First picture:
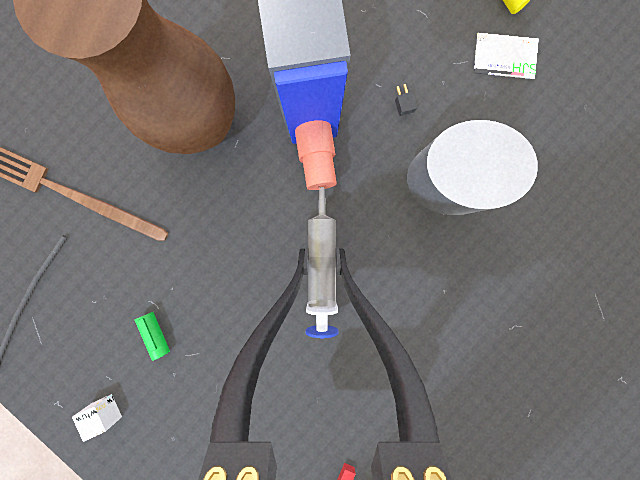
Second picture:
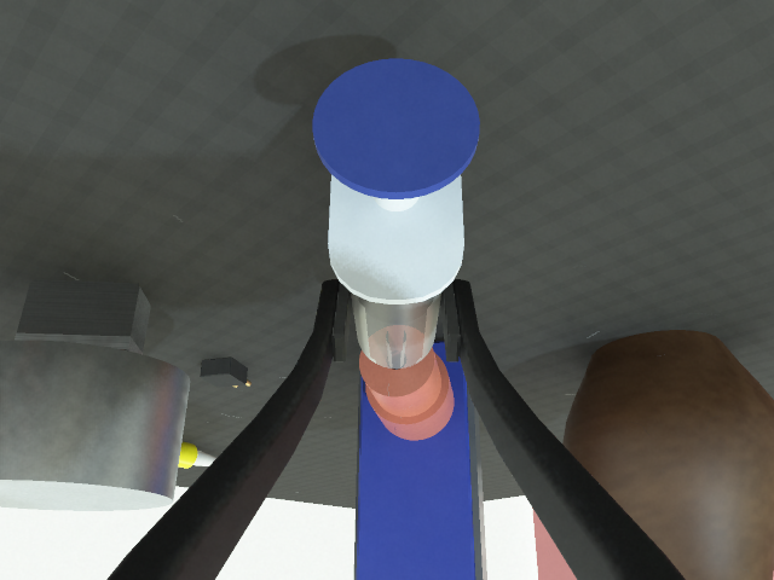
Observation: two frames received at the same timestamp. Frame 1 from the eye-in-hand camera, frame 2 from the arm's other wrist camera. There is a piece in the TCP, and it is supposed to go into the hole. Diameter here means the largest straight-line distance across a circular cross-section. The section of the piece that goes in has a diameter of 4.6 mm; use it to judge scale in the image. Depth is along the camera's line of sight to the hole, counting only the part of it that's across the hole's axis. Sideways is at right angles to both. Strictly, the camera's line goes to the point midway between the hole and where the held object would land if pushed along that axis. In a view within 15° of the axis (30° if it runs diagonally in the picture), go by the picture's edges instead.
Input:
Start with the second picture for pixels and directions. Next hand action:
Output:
Tilt the piece's tail end 8° left and 4° away from the camera, pivoting on its tip. Move the piece 0.9 mm away from the camera. Then guide it straight in.
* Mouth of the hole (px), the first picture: (321,186)
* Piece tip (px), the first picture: (322,187)
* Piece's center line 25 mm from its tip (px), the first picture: (322,227)
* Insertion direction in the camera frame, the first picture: [-0.15, -0.99, 0.01]
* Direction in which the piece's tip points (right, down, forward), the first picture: [0.00, -1.00, 0.02]
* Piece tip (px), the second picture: (396,362)
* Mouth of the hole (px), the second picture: (396,359)
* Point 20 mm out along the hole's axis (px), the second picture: (382,328)
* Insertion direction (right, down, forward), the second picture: [0.15, 0.43, 0.89]
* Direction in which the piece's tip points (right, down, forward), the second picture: [0.00, 0.42, 0.91]
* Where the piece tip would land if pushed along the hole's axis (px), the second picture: (396,363)
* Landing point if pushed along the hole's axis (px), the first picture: (321,186)
